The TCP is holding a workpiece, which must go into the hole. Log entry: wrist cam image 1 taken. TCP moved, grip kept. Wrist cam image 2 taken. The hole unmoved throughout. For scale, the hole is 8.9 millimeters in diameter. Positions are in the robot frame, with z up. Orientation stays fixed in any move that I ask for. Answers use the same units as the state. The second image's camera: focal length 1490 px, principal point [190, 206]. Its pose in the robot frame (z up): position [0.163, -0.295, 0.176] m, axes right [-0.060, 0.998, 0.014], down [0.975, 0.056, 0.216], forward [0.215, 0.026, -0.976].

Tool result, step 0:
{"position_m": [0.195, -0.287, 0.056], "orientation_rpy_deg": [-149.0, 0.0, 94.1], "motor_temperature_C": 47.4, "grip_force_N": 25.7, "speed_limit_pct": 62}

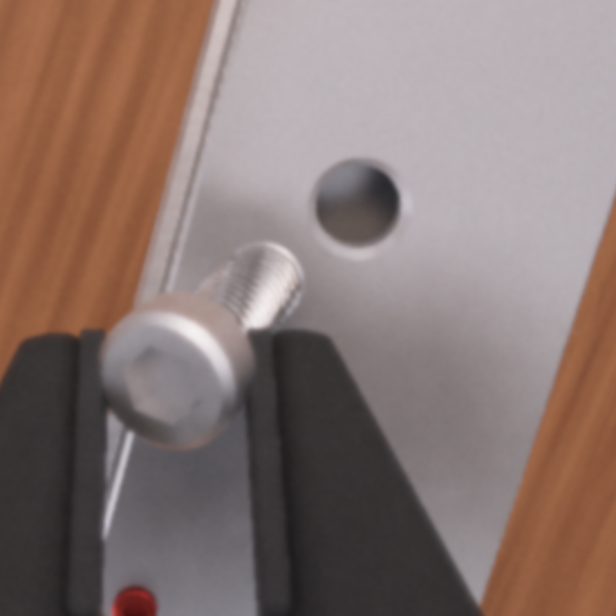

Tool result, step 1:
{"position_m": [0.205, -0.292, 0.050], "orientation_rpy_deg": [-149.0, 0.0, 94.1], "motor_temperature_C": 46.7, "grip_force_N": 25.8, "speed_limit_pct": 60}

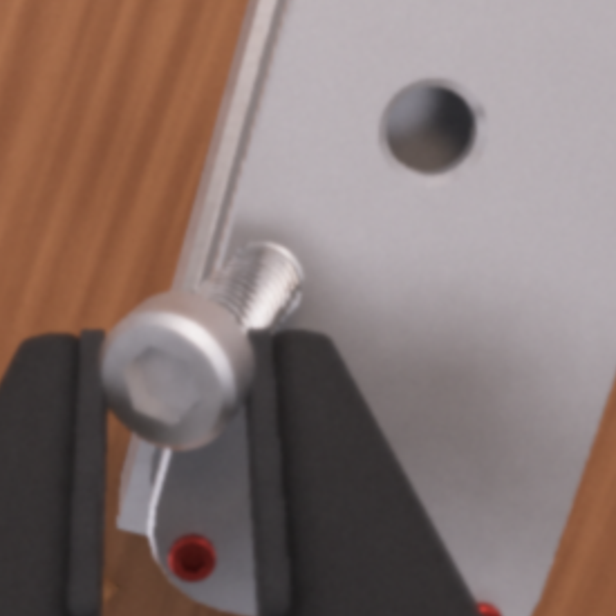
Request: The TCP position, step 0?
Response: [0.195, -0.287, 0.056]
